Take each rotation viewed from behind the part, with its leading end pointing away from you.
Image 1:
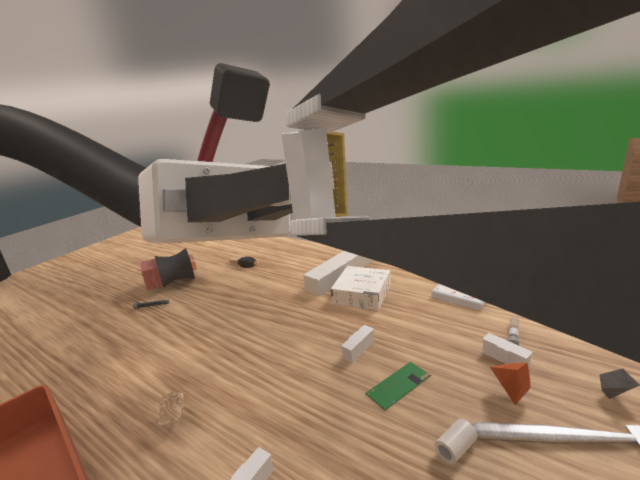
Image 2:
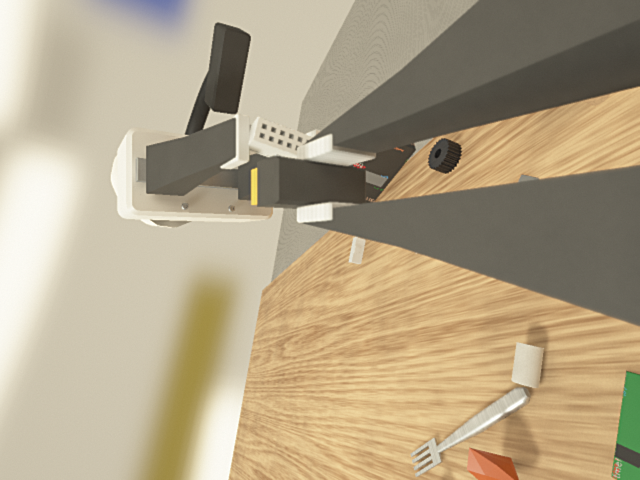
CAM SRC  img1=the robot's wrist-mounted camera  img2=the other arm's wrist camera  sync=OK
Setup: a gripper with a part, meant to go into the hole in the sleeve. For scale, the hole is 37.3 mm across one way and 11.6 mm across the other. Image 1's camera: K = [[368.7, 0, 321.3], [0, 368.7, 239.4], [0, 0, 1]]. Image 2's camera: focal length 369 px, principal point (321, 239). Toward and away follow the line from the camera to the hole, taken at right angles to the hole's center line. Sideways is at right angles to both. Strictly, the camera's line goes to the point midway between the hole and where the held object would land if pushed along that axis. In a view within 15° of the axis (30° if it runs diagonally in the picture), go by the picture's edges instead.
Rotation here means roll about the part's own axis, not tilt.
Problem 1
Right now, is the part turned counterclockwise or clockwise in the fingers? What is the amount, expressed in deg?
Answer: Counterclockwise, 13°

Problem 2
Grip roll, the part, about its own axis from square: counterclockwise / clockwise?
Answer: Counterclockwise

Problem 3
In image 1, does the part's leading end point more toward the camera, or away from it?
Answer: Away
